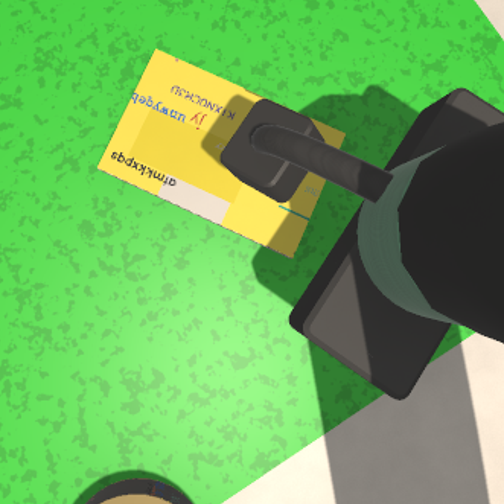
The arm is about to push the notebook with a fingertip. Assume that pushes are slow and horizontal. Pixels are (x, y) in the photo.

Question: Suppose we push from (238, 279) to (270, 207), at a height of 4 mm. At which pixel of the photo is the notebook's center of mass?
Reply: (221, 152)

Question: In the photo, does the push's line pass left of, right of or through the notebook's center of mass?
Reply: Right of it

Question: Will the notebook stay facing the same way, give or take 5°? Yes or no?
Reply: No
